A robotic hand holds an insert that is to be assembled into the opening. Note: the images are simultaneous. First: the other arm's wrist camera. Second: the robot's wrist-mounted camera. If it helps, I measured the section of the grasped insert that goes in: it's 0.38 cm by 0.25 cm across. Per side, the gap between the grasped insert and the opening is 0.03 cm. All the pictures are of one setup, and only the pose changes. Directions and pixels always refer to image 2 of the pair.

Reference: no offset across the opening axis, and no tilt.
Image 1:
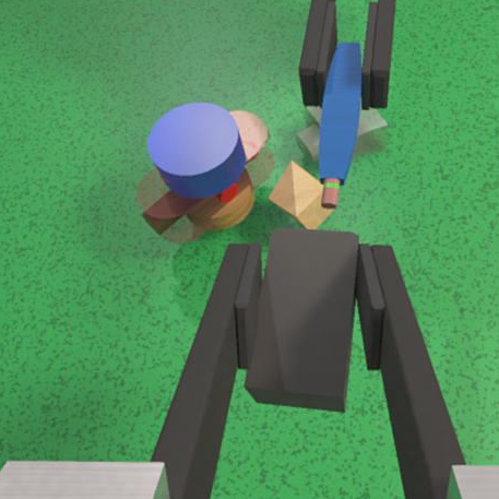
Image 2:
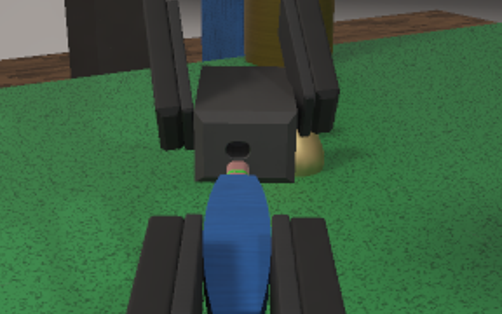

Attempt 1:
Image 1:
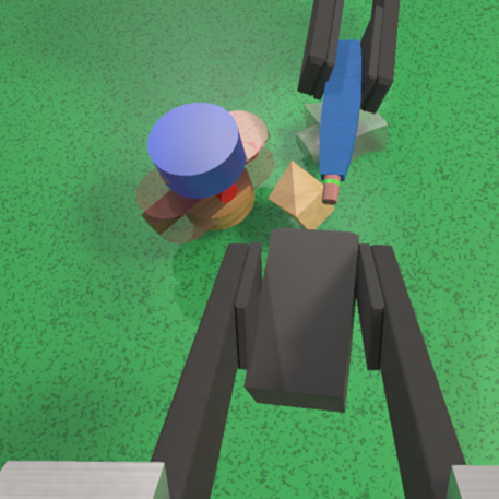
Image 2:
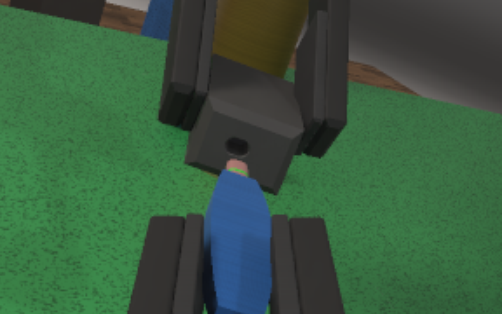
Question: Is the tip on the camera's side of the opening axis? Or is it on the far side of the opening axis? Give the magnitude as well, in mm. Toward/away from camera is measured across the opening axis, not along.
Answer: 0.0 mm
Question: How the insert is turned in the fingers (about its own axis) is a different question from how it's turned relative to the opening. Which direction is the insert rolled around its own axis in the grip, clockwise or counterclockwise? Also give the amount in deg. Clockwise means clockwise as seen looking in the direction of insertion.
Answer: clockwise, 20 deg
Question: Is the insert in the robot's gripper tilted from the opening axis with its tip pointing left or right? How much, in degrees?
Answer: 0 deg
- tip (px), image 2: [237, 167]
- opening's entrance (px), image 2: [237, 147]
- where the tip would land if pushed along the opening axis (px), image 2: [237, 147]

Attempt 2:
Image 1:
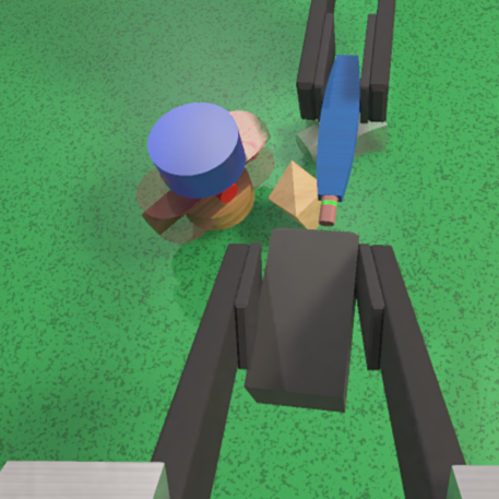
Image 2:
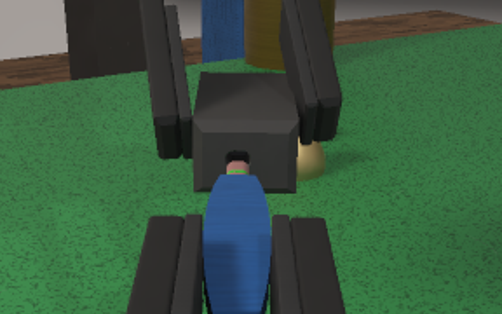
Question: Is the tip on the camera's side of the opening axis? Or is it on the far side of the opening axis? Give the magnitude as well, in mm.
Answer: camera's side, 0.1 mm
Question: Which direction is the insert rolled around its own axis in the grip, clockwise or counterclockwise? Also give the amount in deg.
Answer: 0 deg
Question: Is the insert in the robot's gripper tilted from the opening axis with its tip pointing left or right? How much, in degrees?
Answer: 0 deg
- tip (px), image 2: [237, 168]
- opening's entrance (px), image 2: [237, 159]
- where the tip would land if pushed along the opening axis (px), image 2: [237, 159]

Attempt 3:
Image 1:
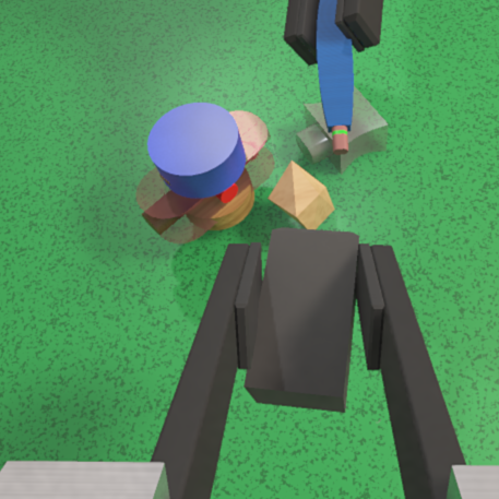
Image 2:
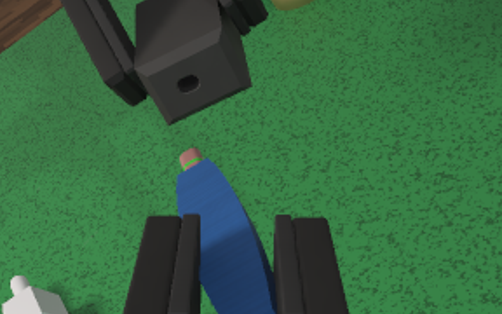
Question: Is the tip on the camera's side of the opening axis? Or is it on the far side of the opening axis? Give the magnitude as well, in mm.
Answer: far side, 0.9 mm
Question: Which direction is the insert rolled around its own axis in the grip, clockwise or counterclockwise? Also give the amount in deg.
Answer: counterclockwise, 29 deg
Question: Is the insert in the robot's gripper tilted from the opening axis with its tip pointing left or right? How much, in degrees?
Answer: left, 7 deg
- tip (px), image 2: [190, 156]
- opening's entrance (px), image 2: [188, 84]
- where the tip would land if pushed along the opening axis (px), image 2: [184, 89]

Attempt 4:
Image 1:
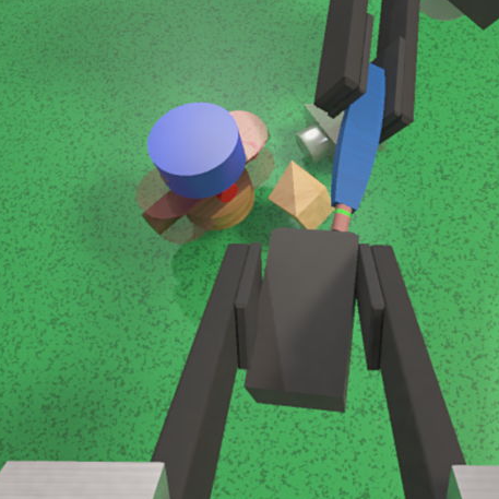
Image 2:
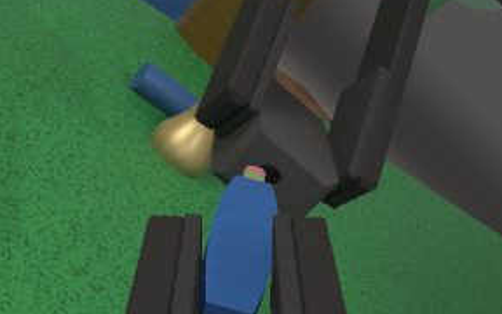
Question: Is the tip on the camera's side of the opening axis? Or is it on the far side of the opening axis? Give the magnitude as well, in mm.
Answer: camera's side, 1.5 mm
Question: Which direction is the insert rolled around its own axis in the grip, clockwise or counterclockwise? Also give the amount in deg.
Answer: clockwise, 14 deg
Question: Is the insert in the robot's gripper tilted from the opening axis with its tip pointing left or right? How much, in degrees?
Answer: right, 4 deg
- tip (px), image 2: [254, 173]
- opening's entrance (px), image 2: [269, 175]
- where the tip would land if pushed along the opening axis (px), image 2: [254, 167]

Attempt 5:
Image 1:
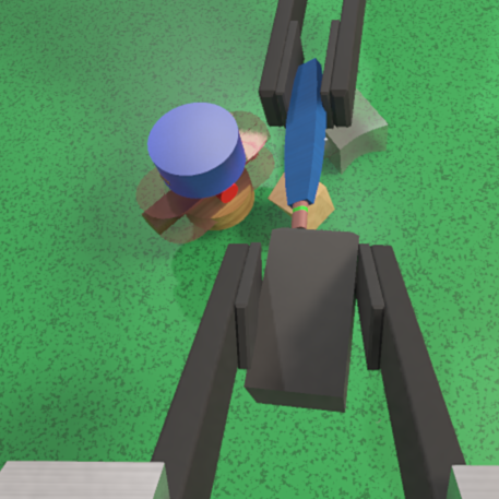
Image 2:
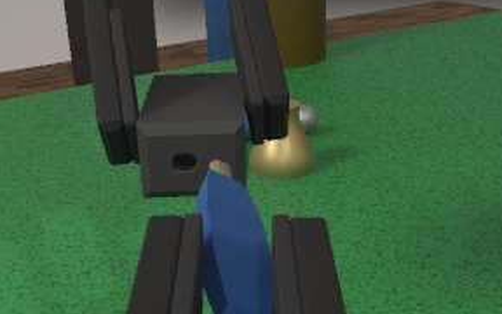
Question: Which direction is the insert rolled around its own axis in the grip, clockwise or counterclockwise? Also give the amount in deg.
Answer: clockwise, 27 deg
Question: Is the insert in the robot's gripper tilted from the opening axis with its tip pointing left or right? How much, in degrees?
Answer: left, 4 deg
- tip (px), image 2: [219, 168]
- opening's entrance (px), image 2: [184, 162]
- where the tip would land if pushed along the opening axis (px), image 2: [219, 162]
